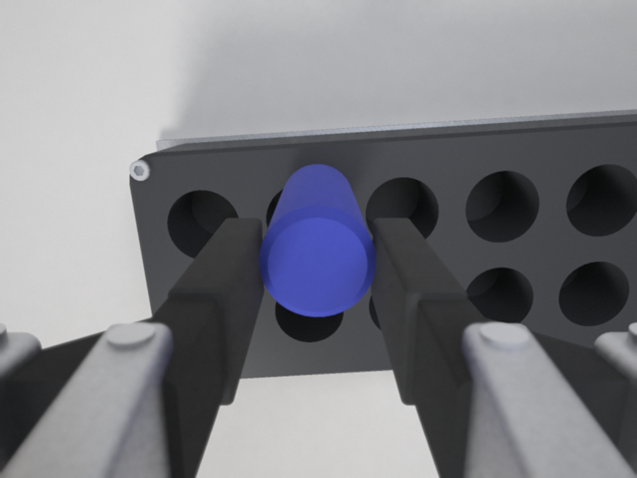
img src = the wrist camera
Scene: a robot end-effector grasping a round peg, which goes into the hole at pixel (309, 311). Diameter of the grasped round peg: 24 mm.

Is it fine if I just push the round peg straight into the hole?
No. Shift the round peg 1.8 mm left and 43.8 mm away from the camera. Then slide it straight in.
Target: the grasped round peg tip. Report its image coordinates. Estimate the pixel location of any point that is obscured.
(317, 198)
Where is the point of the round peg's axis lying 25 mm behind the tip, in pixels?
(317, 214)
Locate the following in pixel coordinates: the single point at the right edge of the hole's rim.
(343, 312)
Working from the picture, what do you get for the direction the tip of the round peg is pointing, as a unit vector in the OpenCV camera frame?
[0.00, -0.27, 0.96]
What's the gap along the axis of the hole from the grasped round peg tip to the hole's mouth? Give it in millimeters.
3.7 mm
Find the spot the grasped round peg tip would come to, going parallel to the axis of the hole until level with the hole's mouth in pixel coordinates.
(317, 196)
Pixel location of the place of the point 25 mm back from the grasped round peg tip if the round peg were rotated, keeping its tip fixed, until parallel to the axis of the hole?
(317, 214)
